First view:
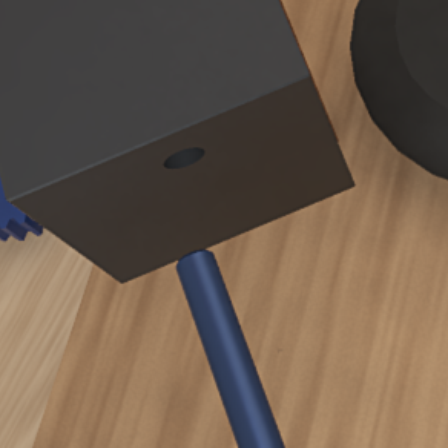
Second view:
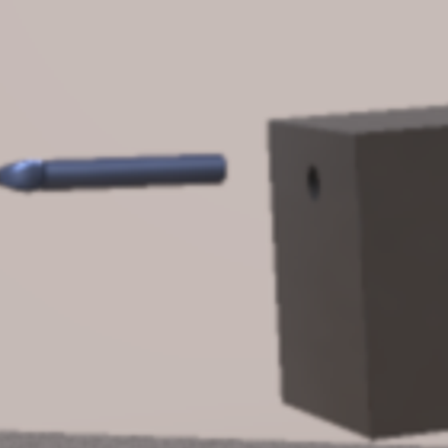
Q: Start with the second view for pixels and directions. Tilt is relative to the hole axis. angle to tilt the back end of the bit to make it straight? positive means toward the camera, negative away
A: -2°
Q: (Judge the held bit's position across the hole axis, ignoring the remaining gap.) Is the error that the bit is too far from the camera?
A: Yes
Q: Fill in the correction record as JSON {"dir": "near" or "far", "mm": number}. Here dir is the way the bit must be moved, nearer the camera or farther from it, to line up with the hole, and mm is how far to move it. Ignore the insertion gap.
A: {"dir": "near", "mm": 3}
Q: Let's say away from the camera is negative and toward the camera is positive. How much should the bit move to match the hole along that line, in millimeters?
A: +3 mm
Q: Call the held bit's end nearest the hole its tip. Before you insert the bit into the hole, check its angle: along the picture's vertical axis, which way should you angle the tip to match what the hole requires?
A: Up
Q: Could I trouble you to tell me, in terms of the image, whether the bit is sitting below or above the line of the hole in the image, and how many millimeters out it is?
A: Above, 4 mm
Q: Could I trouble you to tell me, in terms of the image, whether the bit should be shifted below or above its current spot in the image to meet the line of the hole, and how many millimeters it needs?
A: Below, 4 mm
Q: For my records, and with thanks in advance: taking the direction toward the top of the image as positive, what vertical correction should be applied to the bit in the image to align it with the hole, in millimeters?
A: -4 mm
